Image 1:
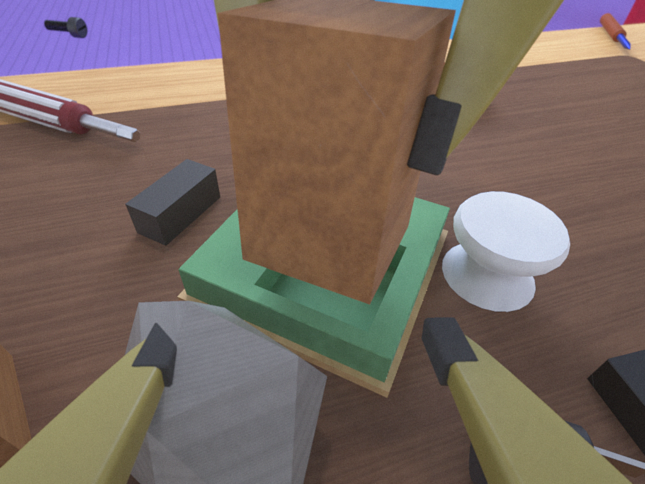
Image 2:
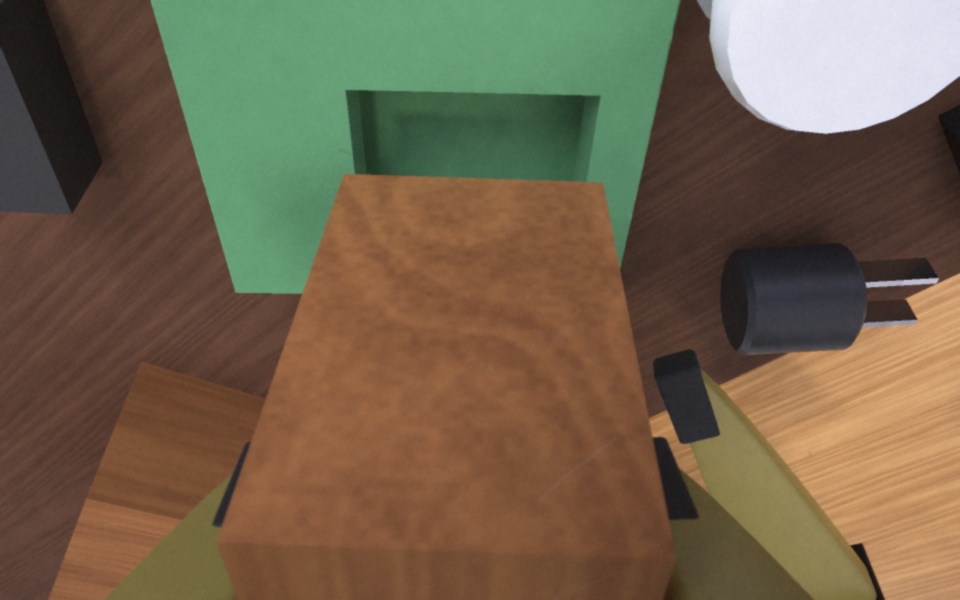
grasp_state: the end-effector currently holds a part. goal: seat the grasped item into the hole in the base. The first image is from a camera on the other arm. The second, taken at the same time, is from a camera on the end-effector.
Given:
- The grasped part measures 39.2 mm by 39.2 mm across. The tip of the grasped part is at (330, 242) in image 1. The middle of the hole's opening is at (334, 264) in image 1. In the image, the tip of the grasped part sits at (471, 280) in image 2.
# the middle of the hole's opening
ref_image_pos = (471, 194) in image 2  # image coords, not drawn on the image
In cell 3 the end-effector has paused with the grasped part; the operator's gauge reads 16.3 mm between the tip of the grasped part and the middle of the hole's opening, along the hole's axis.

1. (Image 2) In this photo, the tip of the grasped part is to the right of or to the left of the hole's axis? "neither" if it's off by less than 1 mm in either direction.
neither

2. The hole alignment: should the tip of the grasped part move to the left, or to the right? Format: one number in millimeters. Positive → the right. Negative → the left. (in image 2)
0
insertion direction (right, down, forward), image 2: [-0.01, -0.71, 0.70]
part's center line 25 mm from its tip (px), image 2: (464, 388)
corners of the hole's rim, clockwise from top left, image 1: (308, 213), (406, 247), (368, 332), (253, 284)

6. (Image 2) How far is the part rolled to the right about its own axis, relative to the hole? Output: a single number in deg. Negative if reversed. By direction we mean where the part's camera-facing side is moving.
-1

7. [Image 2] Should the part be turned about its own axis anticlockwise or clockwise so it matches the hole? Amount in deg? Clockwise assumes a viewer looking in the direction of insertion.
1° clockwise

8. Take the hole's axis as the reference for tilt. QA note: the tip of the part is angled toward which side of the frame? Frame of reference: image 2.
Right

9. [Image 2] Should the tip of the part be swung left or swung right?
It should be swung left.
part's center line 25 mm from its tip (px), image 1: (336, 170)
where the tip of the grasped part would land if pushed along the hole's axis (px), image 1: (328, 275)
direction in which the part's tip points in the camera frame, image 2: [0.03, -0.63, 0.78]

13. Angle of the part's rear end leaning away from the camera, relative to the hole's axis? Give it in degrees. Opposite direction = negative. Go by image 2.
-6

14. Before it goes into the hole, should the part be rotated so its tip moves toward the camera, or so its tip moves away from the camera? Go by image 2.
It should be rotated so its tip moves toward the camera.
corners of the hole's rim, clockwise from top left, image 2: (345, 89), (600, 95), (570, 278), (365, 275)

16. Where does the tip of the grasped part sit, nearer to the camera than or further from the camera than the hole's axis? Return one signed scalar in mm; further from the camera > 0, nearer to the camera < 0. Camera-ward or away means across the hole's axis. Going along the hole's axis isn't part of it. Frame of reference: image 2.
6

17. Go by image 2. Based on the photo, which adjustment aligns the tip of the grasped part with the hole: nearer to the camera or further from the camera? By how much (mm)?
6 mm nearer
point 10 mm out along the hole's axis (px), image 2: (471, 231)
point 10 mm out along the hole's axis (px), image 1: (336, 244)
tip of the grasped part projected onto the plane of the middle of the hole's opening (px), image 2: (471, 218)

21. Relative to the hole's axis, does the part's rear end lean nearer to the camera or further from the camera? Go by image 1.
further

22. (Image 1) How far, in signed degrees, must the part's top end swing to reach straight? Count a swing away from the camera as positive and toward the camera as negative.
-7°
